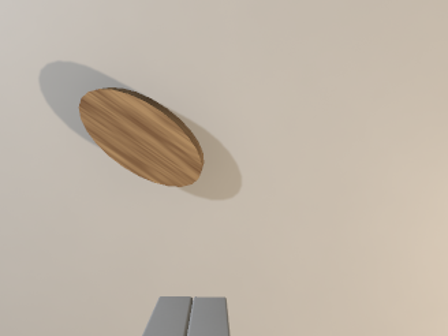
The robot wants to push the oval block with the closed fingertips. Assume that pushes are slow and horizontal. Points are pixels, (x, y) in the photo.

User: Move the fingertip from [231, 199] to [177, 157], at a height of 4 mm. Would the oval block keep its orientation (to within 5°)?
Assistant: Yes.
